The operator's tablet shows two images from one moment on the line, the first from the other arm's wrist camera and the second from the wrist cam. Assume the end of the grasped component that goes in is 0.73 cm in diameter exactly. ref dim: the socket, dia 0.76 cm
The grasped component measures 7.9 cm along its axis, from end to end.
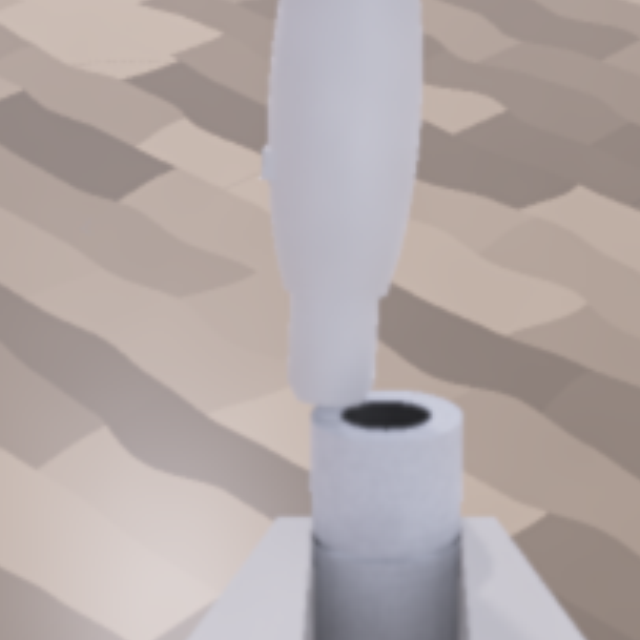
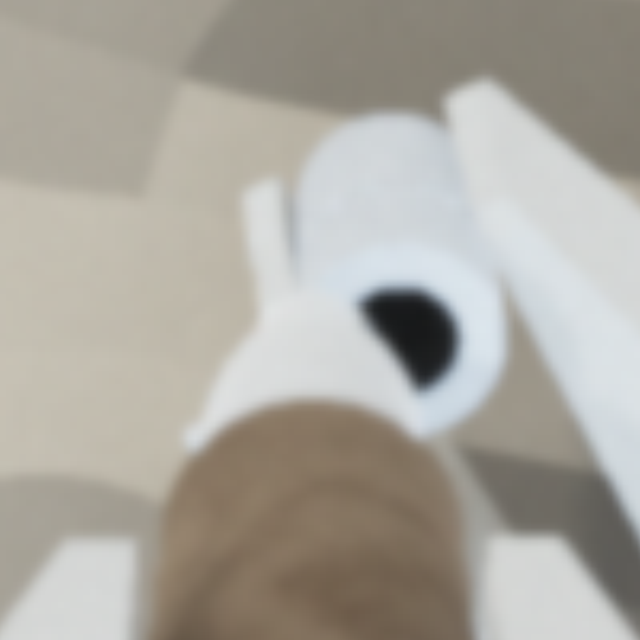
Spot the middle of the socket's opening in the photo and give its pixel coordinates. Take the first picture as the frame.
(386, 415)
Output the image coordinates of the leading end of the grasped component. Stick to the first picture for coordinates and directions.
(329, 398)
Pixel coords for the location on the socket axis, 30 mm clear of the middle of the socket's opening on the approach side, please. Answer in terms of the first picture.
(386, 42)
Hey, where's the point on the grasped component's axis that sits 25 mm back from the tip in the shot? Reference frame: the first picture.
(345, 92)
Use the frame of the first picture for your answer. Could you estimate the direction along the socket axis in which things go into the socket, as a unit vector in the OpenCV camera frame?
[-0.01, 0.92, 0.38]
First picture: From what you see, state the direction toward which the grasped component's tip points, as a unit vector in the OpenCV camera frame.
[-0.07, 0.96, 0.27]
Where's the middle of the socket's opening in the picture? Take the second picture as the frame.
(400, 341)
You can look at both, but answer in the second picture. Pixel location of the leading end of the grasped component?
(311, 342)
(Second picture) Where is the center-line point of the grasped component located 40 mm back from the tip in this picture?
(313, 556)
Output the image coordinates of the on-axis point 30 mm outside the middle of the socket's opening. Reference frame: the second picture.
(413, 563)
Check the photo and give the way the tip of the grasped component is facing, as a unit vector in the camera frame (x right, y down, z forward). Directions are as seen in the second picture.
[-0.04, -0.29, 0.96]
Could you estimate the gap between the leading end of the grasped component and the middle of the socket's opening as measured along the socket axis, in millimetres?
1 mm
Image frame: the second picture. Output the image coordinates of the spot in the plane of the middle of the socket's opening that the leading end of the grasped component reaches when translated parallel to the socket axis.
(311, 339)
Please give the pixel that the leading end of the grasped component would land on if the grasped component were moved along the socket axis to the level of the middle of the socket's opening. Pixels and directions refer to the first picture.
(329, 404)
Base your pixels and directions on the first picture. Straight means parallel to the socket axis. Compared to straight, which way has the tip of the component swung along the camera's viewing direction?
Toward the camera
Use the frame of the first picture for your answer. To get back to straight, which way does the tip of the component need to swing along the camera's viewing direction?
Away from the camera
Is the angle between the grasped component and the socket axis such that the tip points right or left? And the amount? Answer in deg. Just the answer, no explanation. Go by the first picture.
left, 3.6°
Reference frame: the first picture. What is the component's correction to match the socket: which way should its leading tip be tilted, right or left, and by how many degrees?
Right, 3.6 degrees
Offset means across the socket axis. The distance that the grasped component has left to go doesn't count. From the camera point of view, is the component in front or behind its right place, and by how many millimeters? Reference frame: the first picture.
Behind, 3 mm
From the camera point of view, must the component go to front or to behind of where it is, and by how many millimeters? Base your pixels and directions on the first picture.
To front, 3 mm
